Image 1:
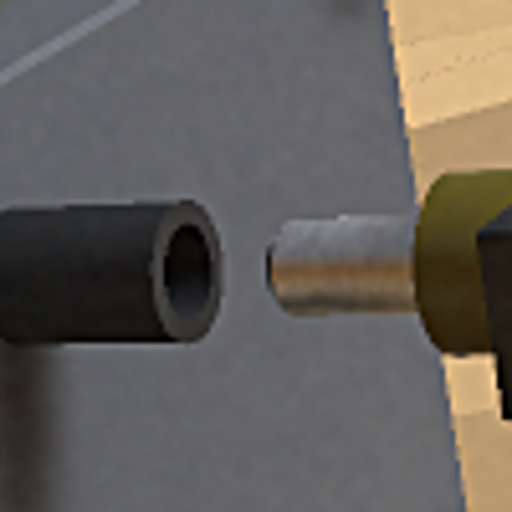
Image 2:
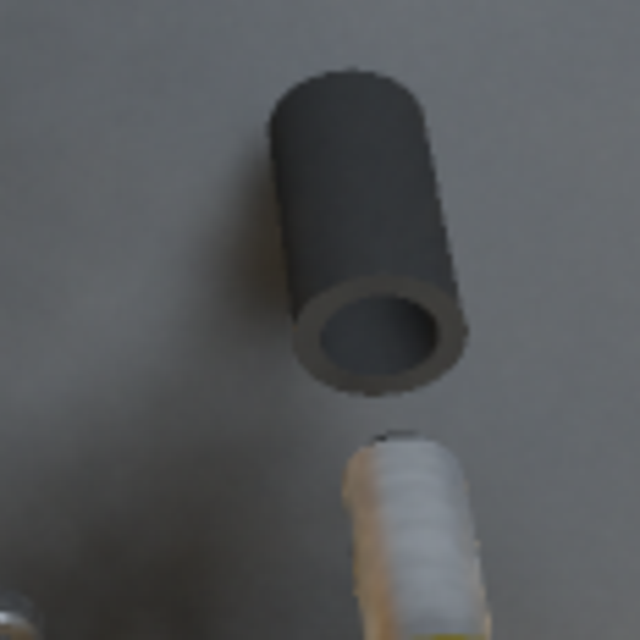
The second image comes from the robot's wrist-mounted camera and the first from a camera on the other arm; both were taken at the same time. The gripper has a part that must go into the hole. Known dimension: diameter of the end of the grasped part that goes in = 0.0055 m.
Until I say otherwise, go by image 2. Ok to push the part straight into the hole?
Yes. It's lined up and straight, so push it straight in.
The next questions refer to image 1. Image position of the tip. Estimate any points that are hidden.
(281, 268)
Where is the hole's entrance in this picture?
(187, 272)
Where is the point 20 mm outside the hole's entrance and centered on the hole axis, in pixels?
(497, 264)
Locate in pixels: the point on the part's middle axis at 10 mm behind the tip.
(437, 264)
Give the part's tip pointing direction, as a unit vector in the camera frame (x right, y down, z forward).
[-0.85, -0.06, 0.52]
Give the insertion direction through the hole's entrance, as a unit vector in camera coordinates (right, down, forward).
[-0.85, -0.06, 0.52]
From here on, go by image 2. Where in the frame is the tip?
(399, 460)
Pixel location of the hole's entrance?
(379, 335)
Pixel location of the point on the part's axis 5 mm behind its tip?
(417, 570)
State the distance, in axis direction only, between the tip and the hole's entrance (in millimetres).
6.3
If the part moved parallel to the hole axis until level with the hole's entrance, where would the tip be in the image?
(379, 334)
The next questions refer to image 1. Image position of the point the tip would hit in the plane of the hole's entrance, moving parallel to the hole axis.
(187, 271)
